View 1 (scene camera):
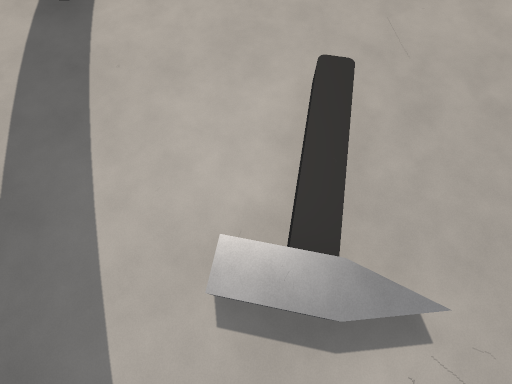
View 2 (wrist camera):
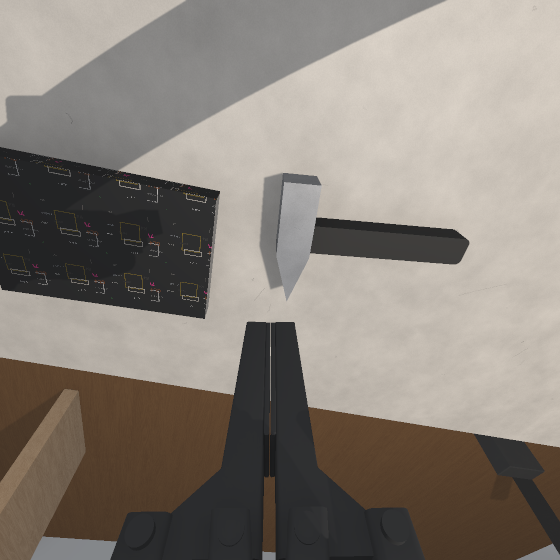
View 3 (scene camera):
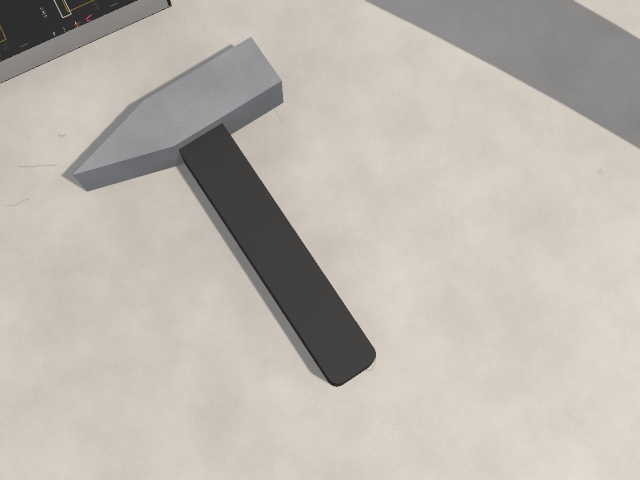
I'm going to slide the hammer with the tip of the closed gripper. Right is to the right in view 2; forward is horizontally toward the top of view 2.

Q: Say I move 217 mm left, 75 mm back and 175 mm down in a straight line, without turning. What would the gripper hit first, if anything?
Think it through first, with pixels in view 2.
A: Path of the gripper's tip: [270, 344] to [50, 271]
Height above the table: 205 mm to 29 mm
Nothing is in the way.
Answer: Nothing
